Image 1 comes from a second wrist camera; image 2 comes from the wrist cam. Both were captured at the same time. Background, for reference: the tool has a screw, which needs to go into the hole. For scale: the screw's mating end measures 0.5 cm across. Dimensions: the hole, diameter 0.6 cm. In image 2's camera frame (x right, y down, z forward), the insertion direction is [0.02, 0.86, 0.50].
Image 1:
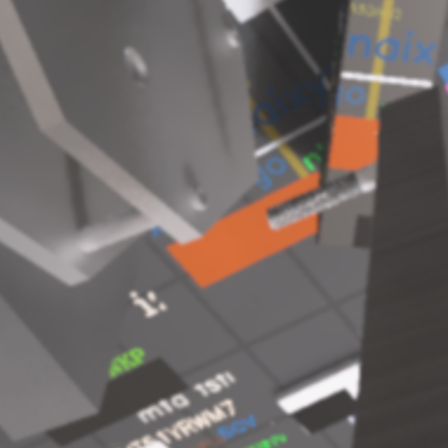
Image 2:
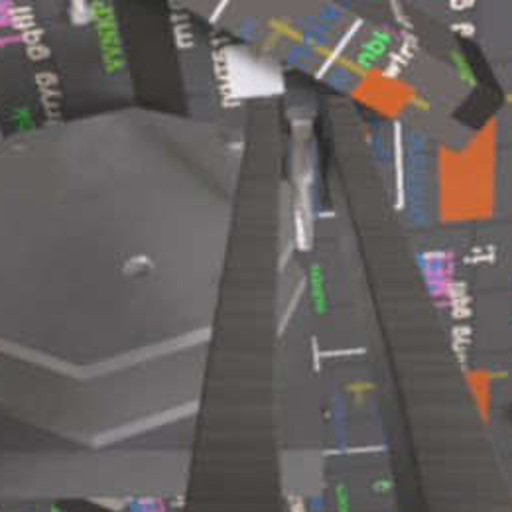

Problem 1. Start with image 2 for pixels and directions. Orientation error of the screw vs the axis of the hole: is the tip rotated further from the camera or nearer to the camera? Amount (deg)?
nearer, 1°
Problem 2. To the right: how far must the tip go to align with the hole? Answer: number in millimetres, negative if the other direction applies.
-43
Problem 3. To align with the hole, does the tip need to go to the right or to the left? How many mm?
left, 43 mm
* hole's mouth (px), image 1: (136, 67)
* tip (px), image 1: (271, 219)
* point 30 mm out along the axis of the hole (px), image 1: (280, 6)
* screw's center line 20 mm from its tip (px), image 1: (358, 182)
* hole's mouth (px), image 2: (138, 267)
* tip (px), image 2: (303, 244)
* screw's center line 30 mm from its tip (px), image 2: (301, 147)
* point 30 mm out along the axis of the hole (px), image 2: (129, 174)
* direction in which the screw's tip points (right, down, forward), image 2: [0.05, 0.87, 0.49]
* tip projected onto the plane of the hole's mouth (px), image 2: (302, 262)
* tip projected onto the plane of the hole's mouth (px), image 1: (244, 229)
